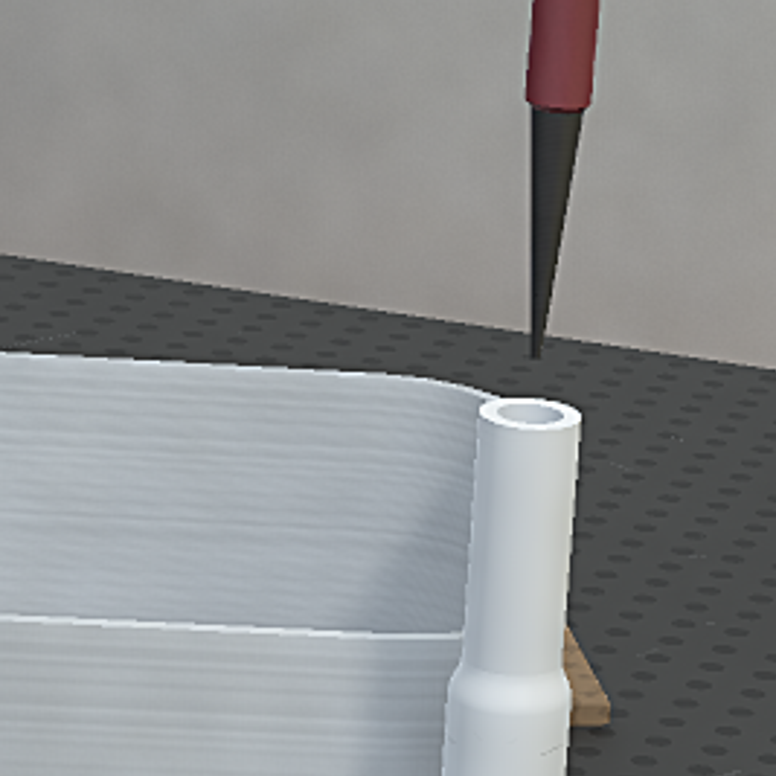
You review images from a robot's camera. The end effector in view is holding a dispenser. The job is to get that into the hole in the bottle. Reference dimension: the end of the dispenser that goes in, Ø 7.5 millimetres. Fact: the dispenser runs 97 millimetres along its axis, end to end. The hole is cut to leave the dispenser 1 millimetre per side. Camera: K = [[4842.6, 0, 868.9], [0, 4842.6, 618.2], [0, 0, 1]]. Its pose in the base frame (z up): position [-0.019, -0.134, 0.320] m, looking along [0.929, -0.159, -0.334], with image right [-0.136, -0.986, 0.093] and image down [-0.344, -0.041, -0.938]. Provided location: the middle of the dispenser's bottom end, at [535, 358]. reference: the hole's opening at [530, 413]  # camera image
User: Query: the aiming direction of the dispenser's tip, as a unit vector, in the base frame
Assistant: [-0.03, 0.02, -1.00]
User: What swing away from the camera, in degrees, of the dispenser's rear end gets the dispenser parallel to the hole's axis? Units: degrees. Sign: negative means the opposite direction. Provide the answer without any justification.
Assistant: -2
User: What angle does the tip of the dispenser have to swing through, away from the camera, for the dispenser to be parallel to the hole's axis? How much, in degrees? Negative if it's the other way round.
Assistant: 2
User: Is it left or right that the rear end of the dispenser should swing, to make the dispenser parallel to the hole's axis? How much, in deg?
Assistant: left, 1 degree
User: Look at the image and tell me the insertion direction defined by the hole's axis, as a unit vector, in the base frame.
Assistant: [0.00, 0.00, -1.00]
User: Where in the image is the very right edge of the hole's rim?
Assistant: [563, 416]
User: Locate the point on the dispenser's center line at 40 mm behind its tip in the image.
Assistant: [560, 74]
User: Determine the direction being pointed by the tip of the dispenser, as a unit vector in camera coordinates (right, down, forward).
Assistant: [-0.11, 0.95, 0.30]
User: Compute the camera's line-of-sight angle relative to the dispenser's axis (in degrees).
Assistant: 75 degrees
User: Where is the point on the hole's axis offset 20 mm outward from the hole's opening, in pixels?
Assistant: [540, 275]
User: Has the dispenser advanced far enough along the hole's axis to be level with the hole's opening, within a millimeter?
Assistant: no
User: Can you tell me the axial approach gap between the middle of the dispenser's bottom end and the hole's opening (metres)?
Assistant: 0.008 m
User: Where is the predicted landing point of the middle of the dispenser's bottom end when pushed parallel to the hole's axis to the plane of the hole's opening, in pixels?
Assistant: [531, 413]
